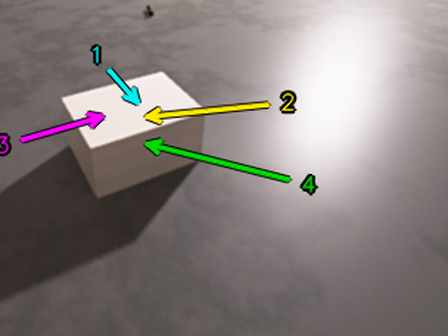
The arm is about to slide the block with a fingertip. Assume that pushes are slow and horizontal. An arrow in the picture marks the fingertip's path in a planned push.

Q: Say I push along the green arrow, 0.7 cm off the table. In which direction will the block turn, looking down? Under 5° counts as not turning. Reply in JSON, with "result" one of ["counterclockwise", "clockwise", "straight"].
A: {"result": "counterclockwise"}
